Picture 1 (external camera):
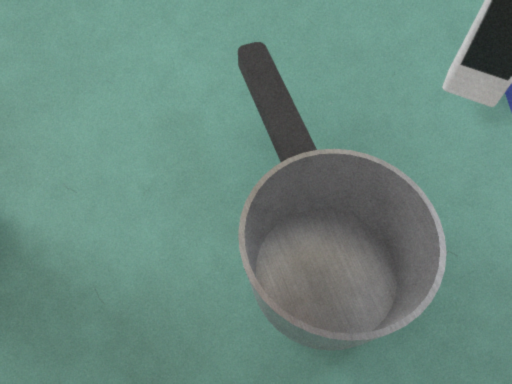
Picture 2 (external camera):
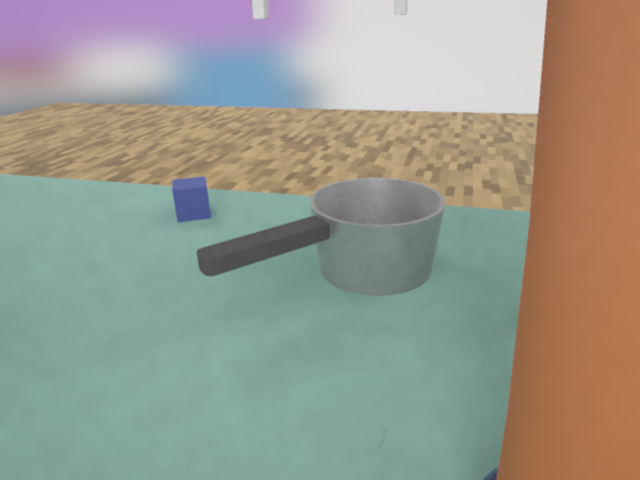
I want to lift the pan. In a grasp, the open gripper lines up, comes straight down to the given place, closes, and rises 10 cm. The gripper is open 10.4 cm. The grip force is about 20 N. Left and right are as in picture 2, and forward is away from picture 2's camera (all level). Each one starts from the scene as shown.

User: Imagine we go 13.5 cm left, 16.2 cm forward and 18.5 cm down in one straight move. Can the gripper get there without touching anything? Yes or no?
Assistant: Yes

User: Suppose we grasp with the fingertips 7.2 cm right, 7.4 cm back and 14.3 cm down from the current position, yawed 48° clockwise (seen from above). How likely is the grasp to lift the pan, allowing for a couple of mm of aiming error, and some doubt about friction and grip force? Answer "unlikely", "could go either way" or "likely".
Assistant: unlikely

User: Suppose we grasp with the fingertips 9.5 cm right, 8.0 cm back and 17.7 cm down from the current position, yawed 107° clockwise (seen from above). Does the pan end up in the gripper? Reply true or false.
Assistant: false

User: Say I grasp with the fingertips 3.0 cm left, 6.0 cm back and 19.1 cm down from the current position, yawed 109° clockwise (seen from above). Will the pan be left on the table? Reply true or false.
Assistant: true

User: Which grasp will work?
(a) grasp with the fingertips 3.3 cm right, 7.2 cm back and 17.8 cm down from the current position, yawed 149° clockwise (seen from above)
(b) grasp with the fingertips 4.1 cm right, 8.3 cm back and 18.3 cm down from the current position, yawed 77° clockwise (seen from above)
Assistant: (b)

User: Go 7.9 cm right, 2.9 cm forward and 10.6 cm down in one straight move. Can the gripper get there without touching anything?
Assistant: Yes

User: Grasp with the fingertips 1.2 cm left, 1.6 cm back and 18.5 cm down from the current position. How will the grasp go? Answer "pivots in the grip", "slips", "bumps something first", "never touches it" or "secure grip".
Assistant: secure grip

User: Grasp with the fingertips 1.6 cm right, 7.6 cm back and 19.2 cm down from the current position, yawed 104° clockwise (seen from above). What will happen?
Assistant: It's held firmly, and lifts cleanly.
